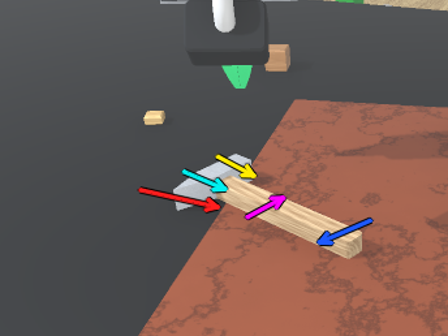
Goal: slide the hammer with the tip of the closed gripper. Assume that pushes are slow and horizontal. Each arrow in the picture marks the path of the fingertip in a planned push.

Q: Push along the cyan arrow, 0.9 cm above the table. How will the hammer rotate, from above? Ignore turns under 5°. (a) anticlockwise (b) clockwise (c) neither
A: a
